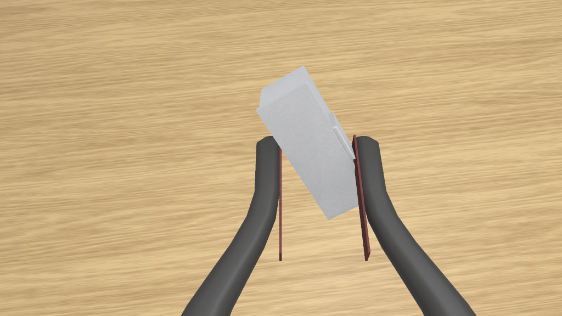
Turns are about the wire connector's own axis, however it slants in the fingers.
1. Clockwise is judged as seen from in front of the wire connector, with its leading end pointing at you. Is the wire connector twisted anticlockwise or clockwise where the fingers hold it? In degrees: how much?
31° clockwise
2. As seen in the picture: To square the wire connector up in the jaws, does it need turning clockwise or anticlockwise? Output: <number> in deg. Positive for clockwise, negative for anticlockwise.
31
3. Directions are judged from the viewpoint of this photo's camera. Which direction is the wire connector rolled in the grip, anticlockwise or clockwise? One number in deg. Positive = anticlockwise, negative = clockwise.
31
